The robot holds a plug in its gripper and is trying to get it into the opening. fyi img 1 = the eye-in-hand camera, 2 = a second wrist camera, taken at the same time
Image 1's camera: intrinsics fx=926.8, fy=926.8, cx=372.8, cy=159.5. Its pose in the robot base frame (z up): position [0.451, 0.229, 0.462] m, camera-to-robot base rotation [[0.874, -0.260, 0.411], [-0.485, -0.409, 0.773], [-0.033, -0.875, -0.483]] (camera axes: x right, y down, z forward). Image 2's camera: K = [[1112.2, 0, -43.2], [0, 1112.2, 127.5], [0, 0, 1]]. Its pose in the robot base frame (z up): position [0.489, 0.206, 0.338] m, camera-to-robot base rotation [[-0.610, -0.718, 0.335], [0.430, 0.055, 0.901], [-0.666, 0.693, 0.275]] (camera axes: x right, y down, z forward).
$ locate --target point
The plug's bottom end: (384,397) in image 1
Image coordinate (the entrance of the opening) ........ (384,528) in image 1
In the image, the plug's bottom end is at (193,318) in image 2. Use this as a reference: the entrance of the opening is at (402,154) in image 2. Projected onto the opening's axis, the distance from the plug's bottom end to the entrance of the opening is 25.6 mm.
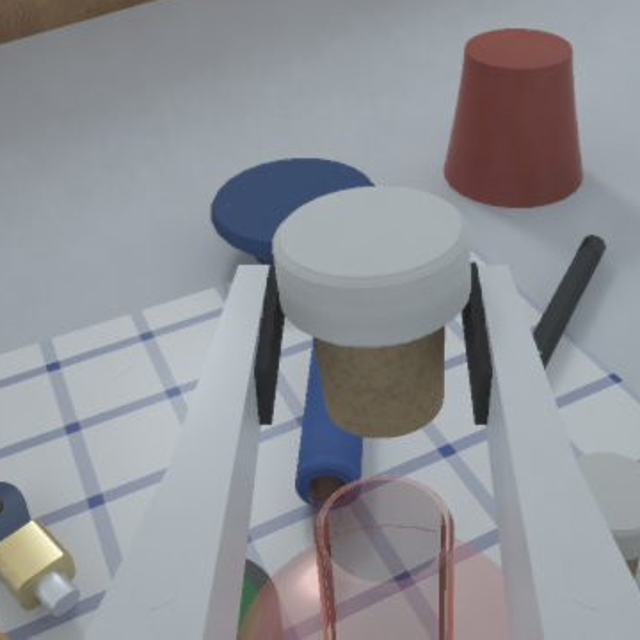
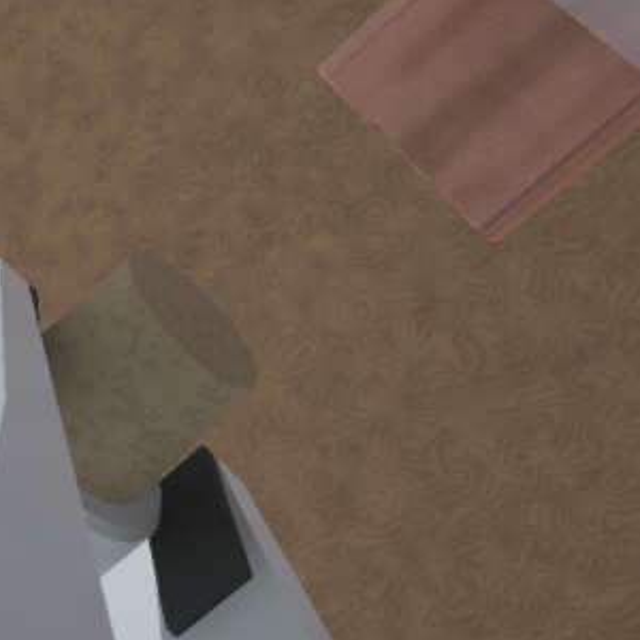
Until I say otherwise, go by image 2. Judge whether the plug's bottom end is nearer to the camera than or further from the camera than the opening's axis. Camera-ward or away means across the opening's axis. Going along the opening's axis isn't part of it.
further
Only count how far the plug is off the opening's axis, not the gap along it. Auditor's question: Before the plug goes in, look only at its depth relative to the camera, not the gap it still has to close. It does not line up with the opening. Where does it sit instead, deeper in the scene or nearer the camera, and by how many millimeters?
Deeper in the scene, 1 mm
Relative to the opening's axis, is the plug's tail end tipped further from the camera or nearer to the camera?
further
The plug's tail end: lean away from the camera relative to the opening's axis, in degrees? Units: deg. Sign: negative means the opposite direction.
5
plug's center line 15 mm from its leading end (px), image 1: (377,311)
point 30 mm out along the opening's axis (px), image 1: (378,383)
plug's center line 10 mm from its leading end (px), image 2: (125,379)
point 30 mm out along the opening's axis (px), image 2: (169,360)
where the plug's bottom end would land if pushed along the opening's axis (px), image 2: (390,142)
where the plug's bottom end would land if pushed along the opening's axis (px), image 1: (388,517)
